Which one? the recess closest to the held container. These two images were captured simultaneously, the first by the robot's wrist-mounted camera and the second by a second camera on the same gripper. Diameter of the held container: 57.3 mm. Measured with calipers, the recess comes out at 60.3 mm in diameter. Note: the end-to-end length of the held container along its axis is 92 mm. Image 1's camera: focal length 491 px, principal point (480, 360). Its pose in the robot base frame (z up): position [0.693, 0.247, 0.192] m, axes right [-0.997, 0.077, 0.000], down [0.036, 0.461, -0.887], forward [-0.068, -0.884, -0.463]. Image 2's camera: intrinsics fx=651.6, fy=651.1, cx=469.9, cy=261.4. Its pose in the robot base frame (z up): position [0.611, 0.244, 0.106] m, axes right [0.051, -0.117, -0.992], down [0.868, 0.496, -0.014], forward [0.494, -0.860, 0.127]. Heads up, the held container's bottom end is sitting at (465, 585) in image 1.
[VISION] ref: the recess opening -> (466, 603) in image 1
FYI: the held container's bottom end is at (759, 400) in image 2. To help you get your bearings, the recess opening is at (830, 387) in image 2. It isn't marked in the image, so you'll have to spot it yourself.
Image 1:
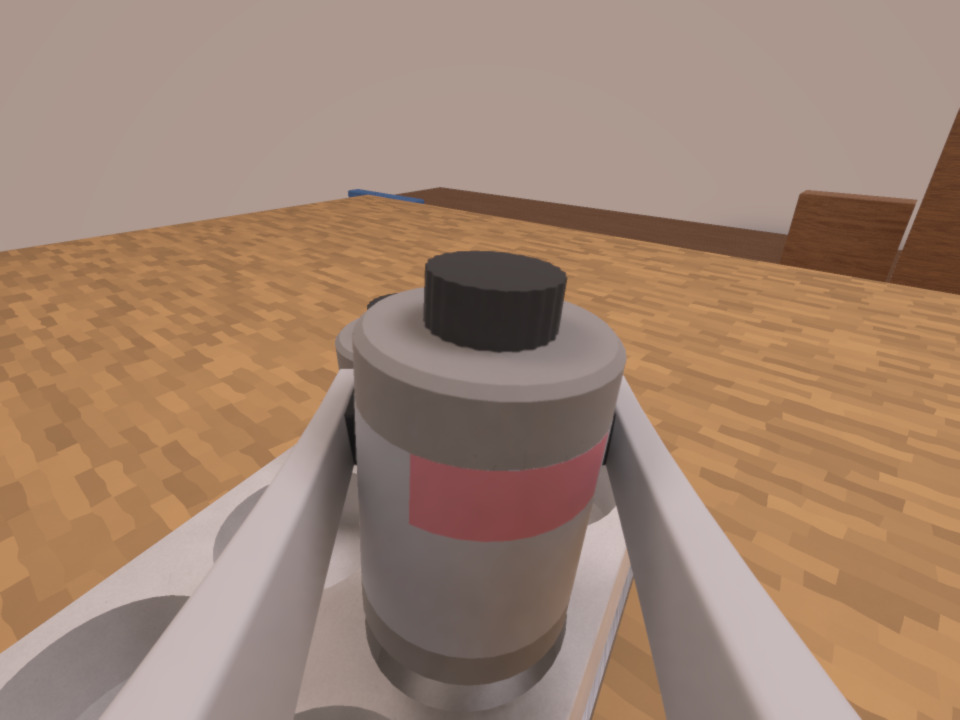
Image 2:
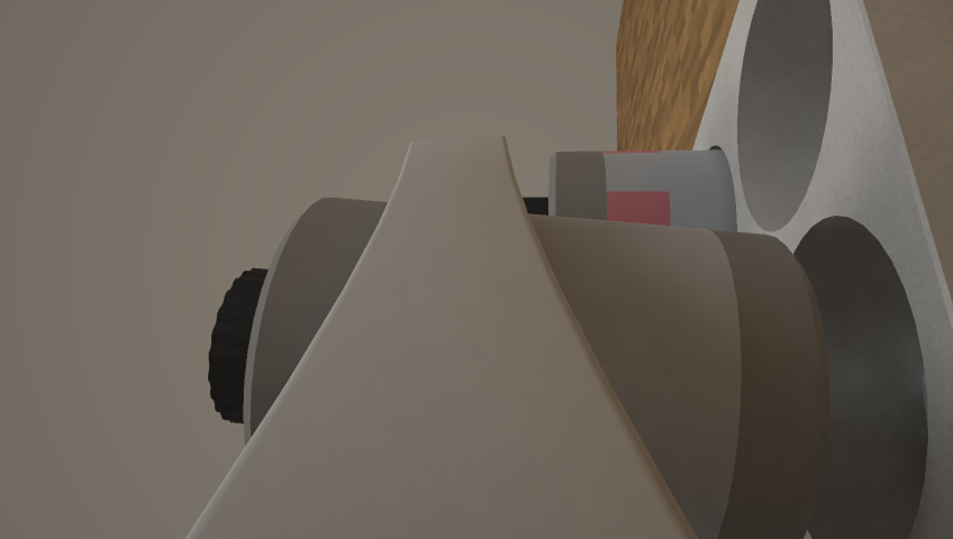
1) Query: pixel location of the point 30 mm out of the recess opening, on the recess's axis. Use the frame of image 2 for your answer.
(653, 381)
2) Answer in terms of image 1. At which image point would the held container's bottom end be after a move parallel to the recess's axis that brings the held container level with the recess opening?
(466, 614)
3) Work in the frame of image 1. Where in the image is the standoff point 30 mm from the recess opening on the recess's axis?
(465, 531)
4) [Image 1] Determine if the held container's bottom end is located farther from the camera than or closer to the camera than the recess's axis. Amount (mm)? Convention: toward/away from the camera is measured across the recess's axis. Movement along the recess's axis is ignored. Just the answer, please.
3.7 mm closer
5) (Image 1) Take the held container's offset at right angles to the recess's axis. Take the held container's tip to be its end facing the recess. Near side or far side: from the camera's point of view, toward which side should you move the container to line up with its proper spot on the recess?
Far side
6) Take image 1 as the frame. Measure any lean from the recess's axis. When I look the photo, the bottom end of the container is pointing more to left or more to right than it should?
left
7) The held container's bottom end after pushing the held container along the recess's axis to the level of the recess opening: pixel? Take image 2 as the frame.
(837, 403)
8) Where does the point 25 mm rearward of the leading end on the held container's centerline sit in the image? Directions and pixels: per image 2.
(612, 384)
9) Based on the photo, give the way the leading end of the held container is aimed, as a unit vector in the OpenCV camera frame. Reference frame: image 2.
[0.99, 0.09, -0.10]
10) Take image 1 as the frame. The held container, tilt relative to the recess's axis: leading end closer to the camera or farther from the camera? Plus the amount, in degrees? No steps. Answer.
1° closer
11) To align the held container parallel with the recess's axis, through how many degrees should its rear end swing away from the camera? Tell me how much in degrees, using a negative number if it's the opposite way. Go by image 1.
-1
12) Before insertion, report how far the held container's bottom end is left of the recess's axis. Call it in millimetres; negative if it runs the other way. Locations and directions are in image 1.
0.1
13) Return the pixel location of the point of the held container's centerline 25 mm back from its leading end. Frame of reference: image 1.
(472, 519)
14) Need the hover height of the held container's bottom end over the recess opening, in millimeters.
12.7
